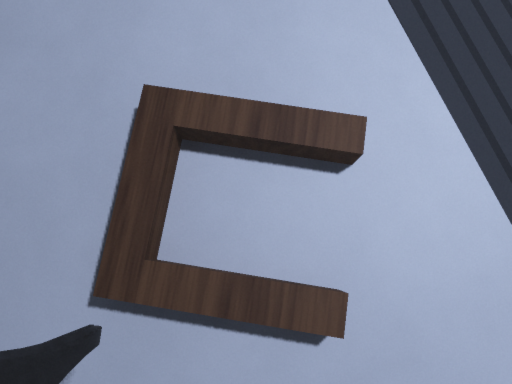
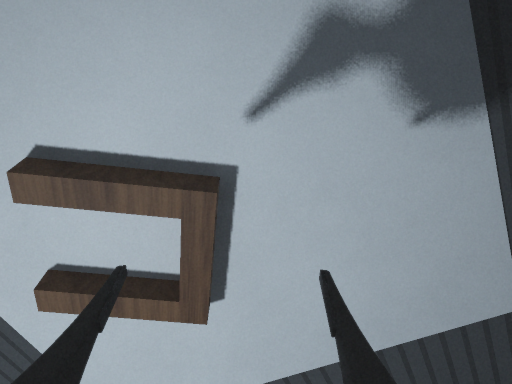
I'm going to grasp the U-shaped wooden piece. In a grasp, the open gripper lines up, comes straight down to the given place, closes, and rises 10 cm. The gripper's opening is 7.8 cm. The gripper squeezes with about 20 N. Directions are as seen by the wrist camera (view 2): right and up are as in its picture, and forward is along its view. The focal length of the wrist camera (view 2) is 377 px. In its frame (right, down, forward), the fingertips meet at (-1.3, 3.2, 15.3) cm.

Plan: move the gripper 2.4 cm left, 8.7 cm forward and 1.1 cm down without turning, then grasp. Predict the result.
It's held firmly, and lifts cleanly.

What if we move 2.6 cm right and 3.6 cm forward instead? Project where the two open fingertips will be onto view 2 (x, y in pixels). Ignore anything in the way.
(203, 254) and (358, 258)

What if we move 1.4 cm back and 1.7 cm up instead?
(113, 230) and (325, 235)

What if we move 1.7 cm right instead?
(168, 269) and (360, 273)

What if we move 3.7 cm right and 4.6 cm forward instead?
(226, 251) and (373, 255)

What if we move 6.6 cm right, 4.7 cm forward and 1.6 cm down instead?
(282, 281) and (429, 284)

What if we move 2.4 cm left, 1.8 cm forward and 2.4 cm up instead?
(87, 207) and (259, 211)

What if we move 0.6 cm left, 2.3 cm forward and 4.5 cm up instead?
(131, 163) and (298, 167)

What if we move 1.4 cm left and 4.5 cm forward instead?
(129, 251) and (277, 255)
